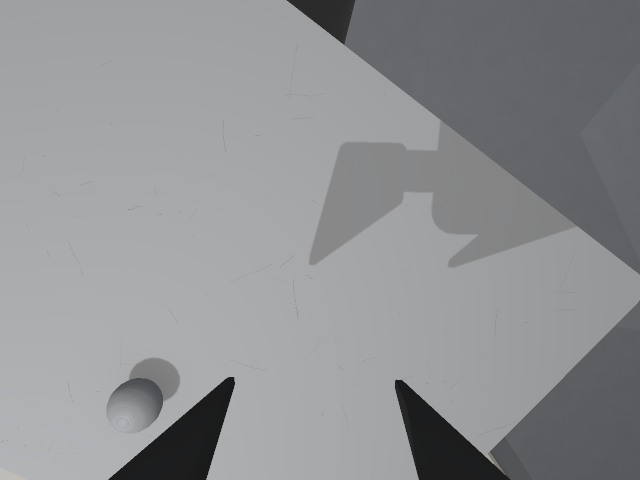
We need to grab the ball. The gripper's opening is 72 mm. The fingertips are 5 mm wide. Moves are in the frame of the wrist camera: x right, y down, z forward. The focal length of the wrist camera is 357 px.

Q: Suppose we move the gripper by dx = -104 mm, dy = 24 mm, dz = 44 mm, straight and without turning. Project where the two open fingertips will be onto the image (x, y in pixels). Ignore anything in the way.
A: (70, 393) and (197, 395)

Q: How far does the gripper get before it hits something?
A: All the way

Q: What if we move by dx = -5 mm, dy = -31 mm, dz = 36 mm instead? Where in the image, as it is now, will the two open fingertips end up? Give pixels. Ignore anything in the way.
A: (241, 297) and (372, 300)

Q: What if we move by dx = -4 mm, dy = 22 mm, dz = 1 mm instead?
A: (226, 427) and (385, 430)

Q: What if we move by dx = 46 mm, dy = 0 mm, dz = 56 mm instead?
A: (332, 344) and (451, 346)

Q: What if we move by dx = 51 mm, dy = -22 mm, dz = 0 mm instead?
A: (347, 331) and (507, 333)

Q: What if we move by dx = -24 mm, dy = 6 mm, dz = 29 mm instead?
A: (201, 370) and (337, 372)
